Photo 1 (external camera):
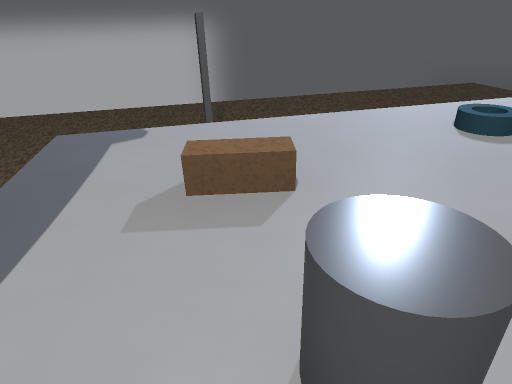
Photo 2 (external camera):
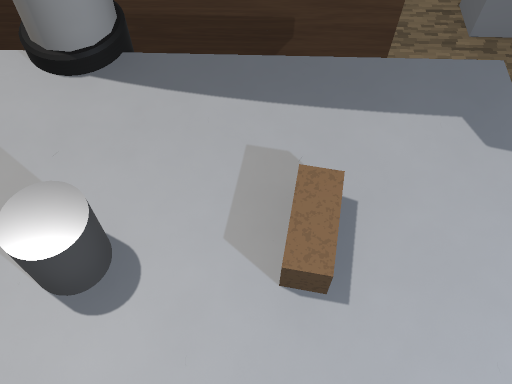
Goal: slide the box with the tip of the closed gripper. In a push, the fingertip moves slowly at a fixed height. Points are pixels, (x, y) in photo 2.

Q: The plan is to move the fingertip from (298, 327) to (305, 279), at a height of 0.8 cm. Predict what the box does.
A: It slides along with almost no turn.
